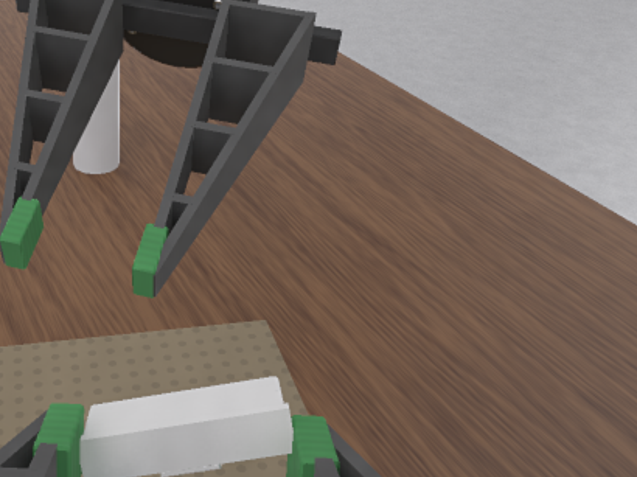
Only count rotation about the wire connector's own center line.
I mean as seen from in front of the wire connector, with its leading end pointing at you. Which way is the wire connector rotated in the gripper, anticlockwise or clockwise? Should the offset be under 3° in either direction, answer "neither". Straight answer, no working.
clockwise
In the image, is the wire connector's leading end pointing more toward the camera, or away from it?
away
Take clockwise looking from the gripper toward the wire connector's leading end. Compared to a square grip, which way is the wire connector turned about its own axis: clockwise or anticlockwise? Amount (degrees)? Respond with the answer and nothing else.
13° anticlockwise
